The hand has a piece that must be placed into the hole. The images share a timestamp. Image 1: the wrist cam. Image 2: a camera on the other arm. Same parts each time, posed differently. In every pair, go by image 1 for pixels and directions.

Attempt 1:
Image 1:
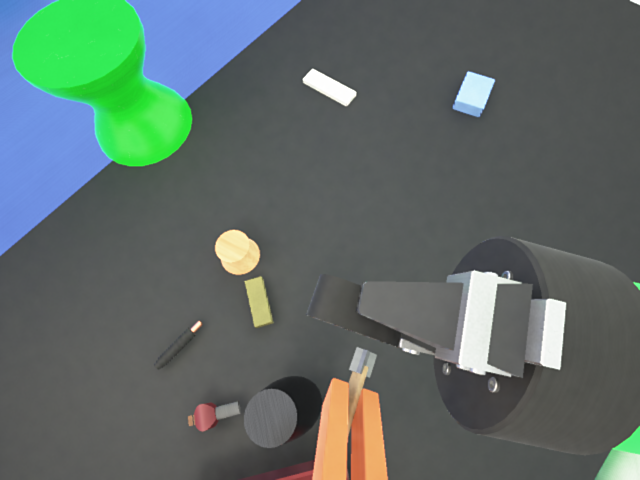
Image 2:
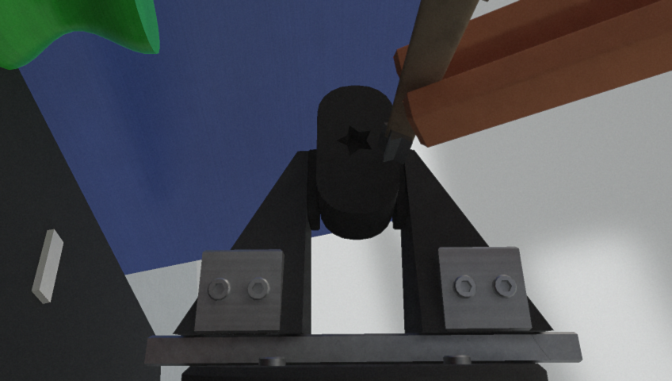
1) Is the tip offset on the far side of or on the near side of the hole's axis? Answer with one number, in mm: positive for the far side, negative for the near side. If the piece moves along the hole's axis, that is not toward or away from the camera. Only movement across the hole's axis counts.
-6.2
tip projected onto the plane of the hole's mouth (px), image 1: (370, 337)
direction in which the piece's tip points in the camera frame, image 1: [0.36, -0.87, 0.33]

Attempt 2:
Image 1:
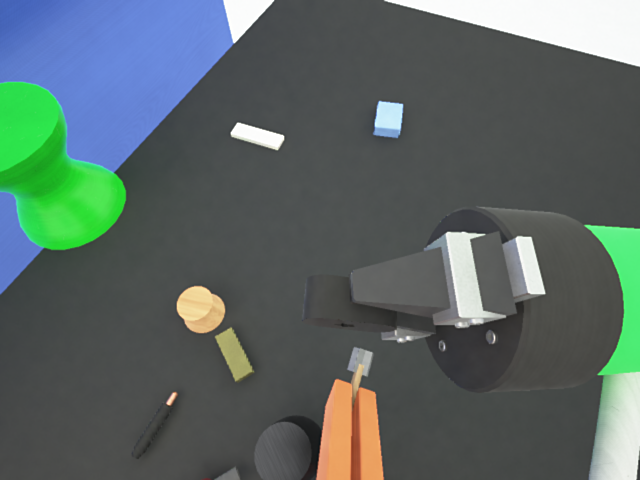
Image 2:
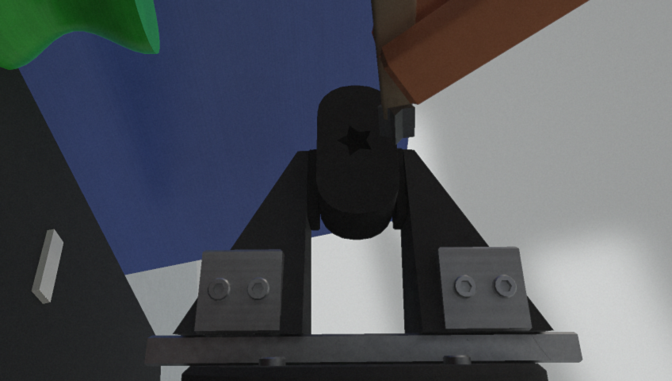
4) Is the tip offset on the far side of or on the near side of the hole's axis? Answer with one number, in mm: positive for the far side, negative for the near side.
-7.0
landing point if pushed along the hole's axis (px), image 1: (365, 323)
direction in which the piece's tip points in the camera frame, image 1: [0.31, -0.90, 0.30]

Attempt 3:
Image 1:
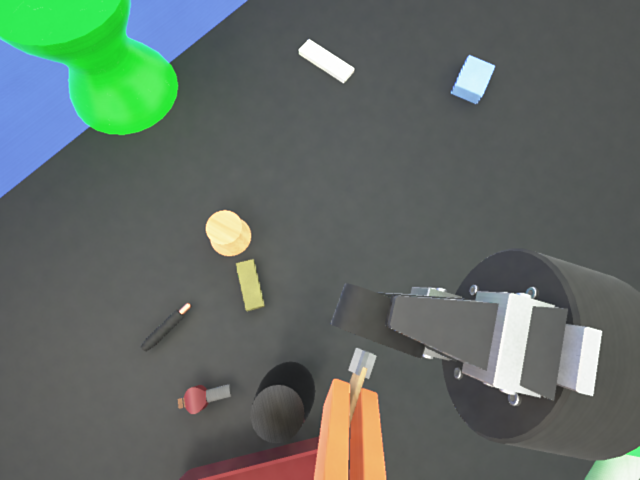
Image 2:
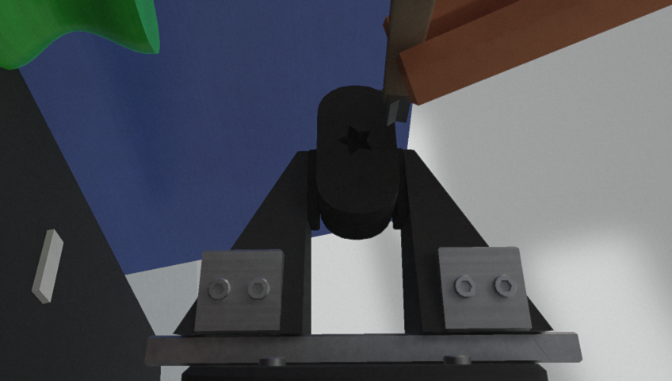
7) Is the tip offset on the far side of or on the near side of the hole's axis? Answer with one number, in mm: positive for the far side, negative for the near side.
-9.9
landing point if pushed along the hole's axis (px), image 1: (370, 340)
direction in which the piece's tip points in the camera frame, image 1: [0.35, -0.92, 0.17]

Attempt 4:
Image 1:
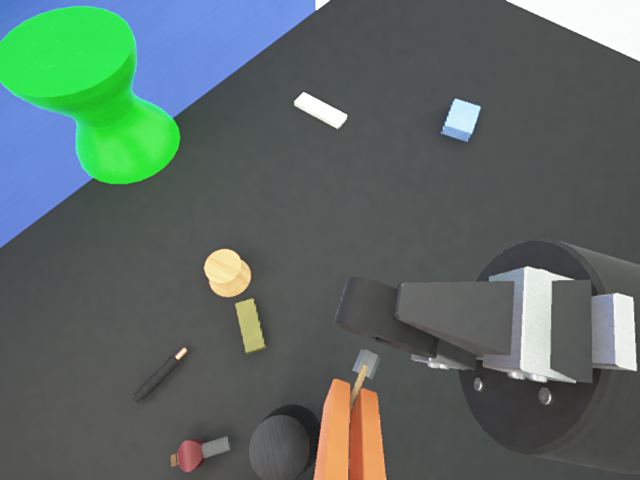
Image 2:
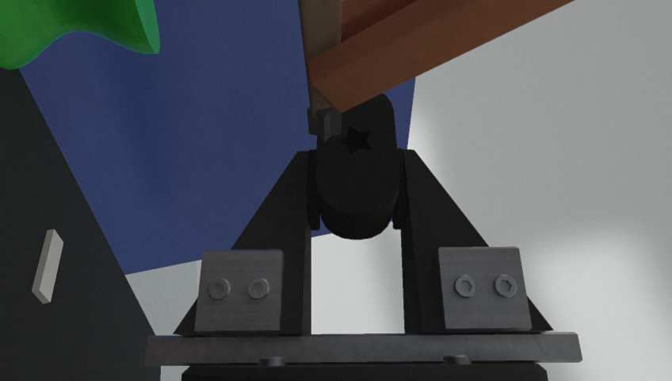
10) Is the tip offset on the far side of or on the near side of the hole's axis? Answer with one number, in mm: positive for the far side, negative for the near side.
6.8
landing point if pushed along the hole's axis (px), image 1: (374, 340)
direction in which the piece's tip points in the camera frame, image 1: [0.43, -0.84, 0.33]

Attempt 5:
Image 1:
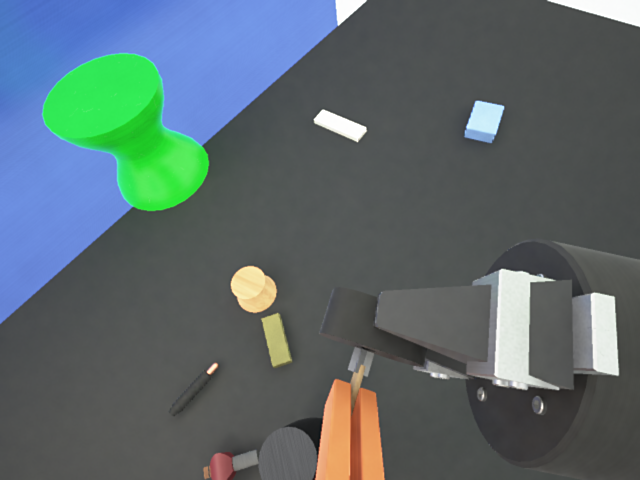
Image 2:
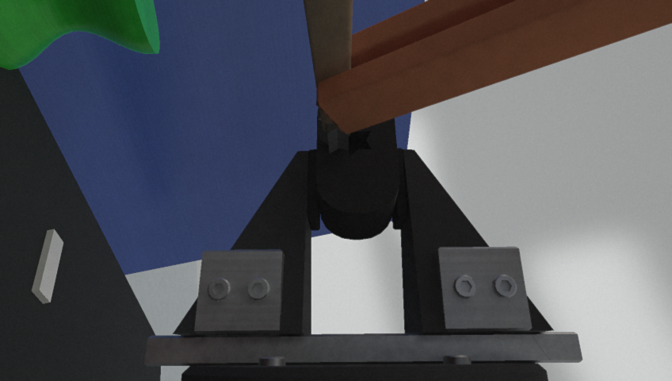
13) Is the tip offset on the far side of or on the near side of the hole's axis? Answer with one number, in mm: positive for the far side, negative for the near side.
4.6
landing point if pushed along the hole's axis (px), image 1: (365, 349)
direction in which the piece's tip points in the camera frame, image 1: [0.33, -0.90, 0.29]
